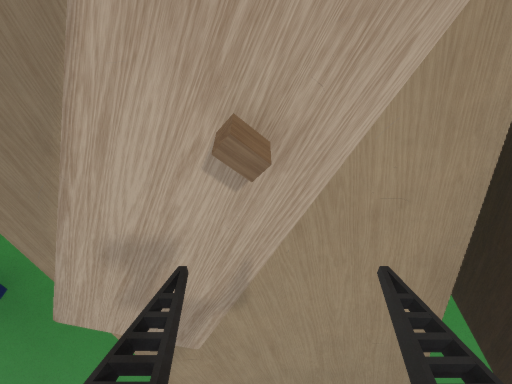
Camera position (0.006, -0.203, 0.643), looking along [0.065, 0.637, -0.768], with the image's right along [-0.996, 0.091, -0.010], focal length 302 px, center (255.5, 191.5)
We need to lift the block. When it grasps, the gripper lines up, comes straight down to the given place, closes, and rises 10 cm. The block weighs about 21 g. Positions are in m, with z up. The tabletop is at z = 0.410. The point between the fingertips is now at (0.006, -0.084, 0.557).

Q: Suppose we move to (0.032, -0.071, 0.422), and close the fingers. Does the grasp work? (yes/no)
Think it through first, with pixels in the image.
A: Open fingertips: (189, 146) and (295, 145)
Their height above the table: 0.012 m
Way in: clear.
The fingers overlap it by 0.023 m from their tips.
Width at the pads: 0.044 m
Once gripped, the pads press on it about 5° from head-on.
Weight: about 21 g
Center of mass: (242, 147), 0.002 m horizontally from the middle of where it's gripped
The pads can hold that.
Answer: yes

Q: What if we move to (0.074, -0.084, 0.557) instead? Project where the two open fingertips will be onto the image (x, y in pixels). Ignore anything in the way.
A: (48, 276) and (232, 276)

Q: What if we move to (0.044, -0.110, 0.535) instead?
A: (104, 200) and (289, 200)
